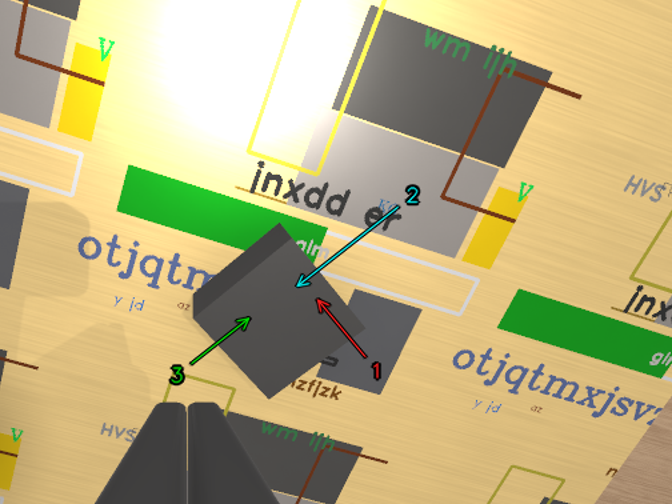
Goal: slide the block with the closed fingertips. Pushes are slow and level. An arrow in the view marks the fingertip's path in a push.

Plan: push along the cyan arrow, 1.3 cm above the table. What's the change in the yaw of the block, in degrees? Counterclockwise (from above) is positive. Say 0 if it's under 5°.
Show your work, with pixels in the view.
The push goes from (398, 207) to (297, 285).
In the view, it goes mostly left.
The center of mass is at (274, 310). Projected to the push's height, it's at (272, 306).
The push's line passes through the center of mass.
Pushing left, through the center of mass, slides it with almost no turn.
Answer: 0
